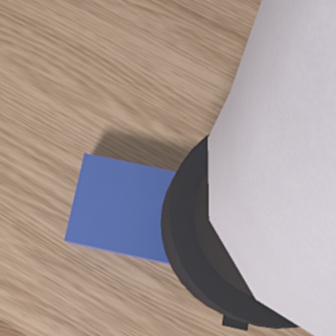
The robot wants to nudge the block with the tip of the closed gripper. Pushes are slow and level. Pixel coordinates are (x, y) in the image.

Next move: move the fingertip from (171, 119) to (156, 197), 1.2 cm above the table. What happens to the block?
It slides, and turns clockwise by about 15° (seen from above).
